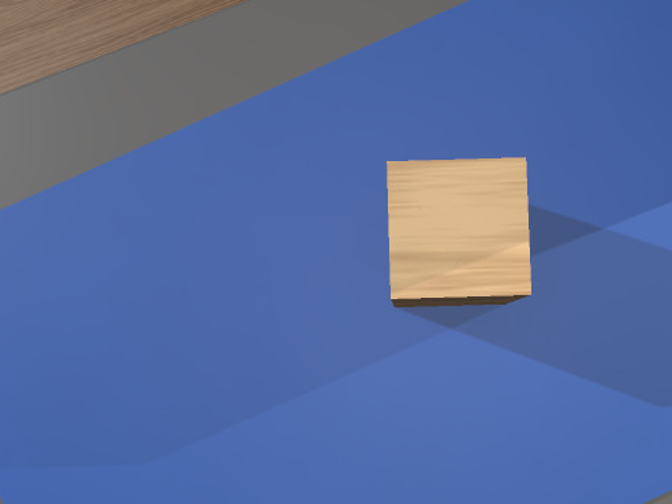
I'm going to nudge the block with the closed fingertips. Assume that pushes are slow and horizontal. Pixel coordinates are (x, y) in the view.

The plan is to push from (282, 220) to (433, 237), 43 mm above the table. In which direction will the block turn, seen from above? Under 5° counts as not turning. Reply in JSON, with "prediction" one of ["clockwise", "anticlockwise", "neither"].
{"prediction": "neither"}
